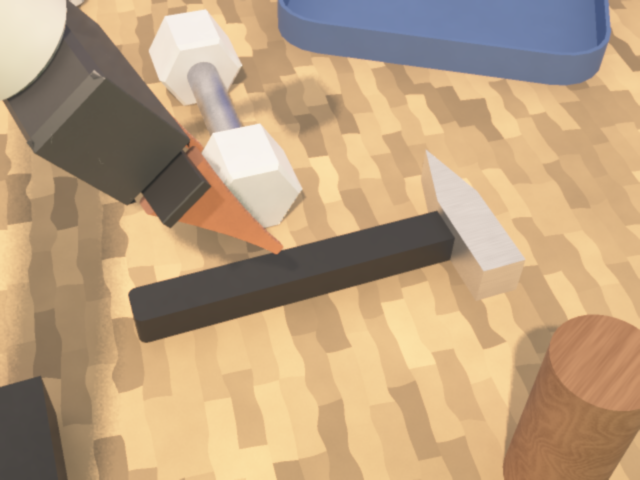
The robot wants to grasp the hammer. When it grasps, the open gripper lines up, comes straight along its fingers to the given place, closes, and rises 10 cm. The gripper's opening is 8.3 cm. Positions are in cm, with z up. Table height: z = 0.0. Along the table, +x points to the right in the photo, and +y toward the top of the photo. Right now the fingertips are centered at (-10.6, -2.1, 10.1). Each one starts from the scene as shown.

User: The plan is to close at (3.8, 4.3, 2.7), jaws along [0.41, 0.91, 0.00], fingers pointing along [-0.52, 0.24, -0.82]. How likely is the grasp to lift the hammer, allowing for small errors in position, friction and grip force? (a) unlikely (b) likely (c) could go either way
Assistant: a

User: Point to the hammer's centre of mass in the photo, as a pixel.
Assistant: (449, 235)

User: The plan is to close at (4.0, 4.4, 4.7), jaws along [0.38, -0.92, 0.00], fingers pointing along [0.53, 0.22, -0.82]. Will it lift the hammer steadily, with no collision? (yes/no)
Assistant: no
